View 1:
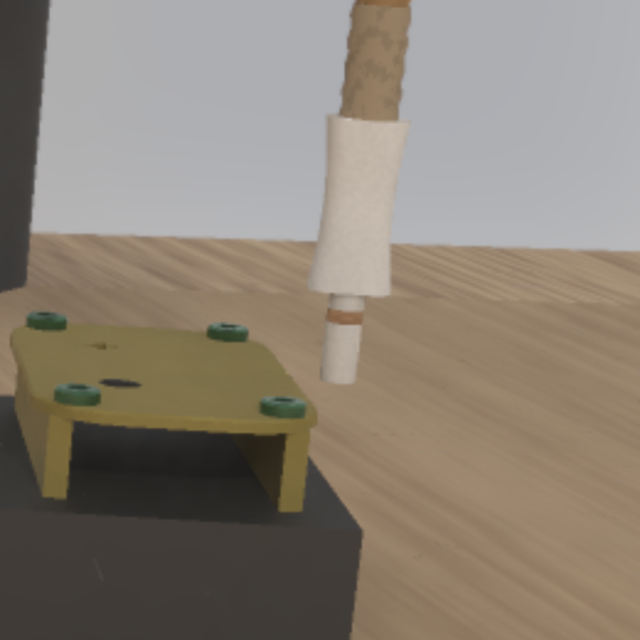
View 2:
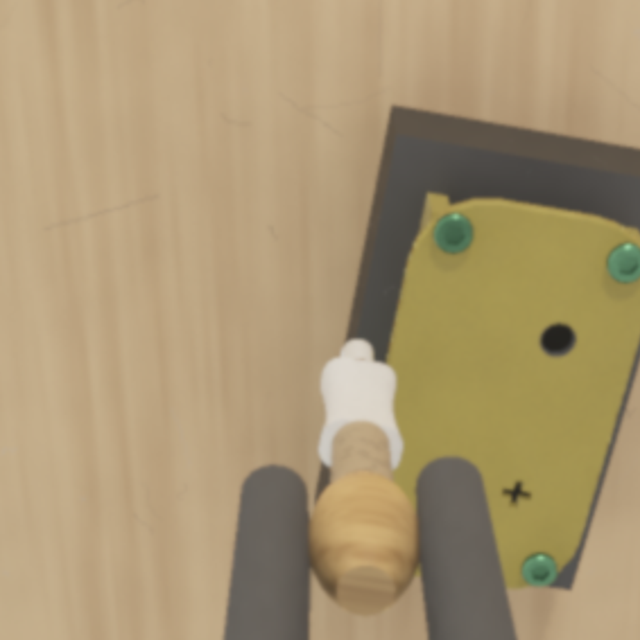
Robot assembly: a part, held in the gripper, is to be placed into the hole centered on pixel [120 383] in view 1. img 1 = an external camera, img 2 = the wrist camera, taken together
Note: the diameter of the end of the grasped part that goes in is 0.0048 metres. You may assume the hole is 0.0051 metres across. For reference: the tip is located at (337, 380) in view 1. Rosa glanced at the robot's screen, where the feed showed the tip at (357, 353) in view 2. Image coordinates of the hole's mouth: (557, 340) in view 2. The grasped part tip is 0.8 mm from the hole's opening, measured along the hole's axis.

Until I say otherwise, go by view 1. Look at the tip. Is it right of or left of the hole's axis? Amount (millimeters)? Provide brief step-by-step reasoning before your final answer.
Tip at (337, 380), hole at (120, 383)
Gap along the axis ≈ 0.8 mm
Pushed straight in, it lands at (336, 386)
Its miss has a component of 215.4 px right
Scale that way ≈ 7.6 px/mm
Offset = 215.4 / 7.6 = 28.3 mm
Answer: 28.3 mm right
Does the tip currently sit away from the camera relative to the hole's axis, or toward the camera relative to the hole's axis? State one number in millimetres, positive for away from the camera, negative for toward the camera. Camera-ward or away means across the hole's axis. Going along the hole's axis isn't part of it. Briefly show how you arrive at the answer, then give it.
View 1: tip at (337, 380), hole at (120, 383)
View 2: tip at (357, 353), hole at (557, 340)
Let g be the gap along the axis, d the offset away from view 1's camera, and s the offset to the right in view 1
s ≈ 28.3 mm
In view 1 it looks 2.8 mm out along the axis: 0.98 g + 0.19 d - 0.01 s = 2.8
In view 2 it looks -28.7 mm across the axis (right is positive): -0.68 d - 0.73 s = -28.7
Solving: g = 0.9 mm, d = 11.8 mm
Answer: 11.8
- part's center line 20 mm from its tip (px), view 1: (355, 230)
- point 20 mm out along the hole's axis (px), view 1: (134, 230)
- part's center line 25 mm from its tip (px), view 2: (359, 418)
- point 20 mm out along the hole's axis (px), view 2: (577, 390)
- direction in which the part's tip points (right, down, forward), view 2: [0.02, -0.46, 0.89]
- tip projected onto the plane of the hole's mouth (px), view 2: (357, 351)
